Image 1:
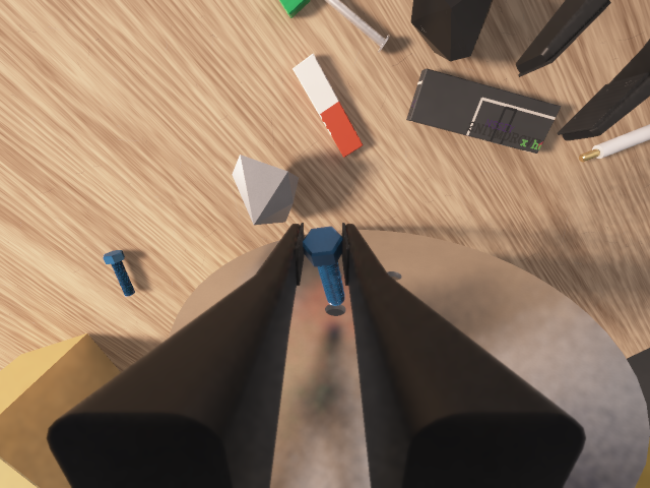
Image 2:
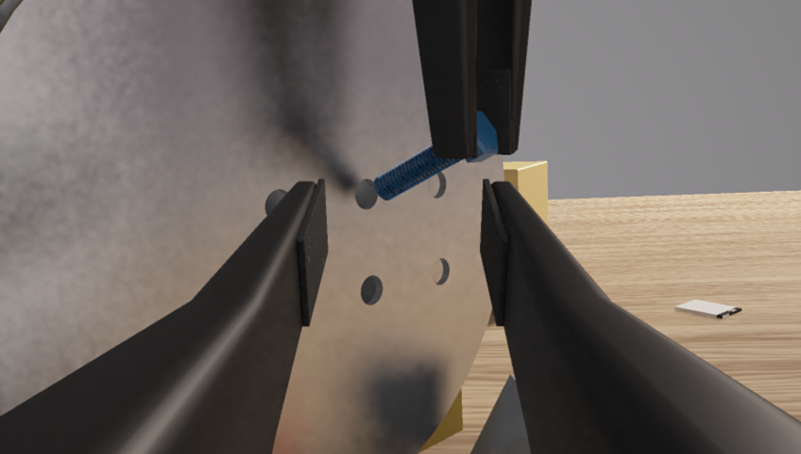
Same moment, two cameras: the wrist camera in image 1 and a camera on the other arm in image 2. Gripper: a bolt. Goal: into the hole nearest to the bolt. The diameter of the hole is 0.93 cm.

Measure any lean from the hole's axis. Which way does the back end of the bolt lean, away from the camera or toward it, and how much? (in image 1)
Toward the camera, 25 degrees.
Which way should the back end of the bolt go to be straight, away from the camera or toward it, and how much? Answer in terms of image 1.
Away from the camera, 25 degrees.
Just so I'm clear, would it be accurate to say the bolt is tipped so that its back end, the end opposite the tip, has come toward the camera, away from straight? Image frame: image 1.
Yes
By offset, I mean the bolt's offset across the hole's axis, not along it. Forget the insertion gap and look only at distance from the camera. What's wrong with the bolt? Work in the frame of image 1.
Too close to the camera.
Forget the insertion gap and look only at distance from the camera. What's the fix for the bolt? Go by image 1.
Move it away from the camera.
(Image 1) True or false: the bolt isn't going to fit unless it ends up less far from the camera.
False
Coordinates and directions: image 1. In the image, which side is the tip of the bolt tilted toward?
Right
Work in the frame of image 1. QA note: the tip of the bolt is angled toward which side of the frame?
Right
